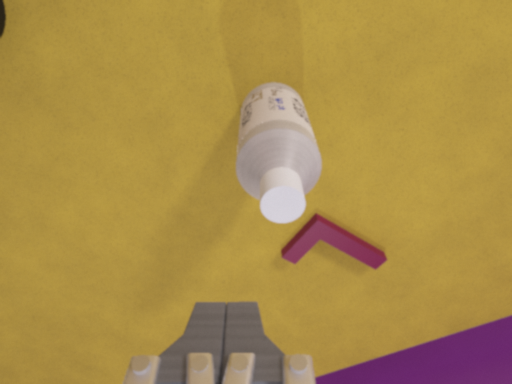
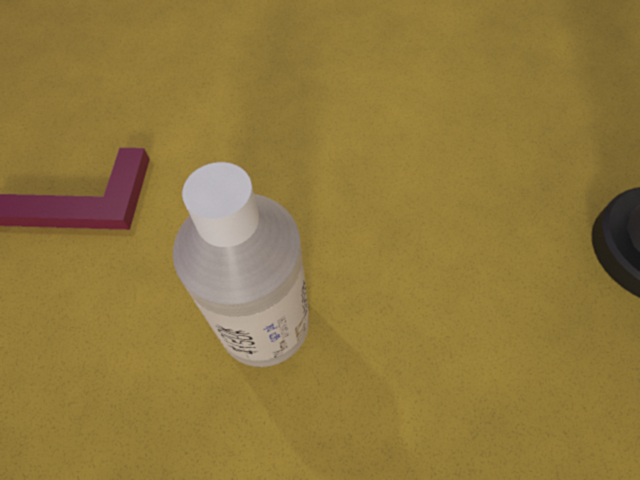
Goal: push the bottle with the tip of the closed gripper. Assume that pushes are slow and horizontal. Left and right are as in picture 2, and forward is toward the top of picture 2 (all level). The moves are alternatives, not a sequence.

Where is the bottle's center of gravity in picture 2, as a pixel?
[250, 283]

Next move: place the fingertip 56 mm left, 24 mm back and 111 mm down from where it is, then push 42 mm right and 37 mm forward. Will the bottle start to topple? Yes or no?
Yes

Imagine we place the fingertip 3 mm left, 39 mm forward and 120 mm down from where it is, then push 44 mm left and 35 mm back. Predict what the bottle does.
It starts to tip over.
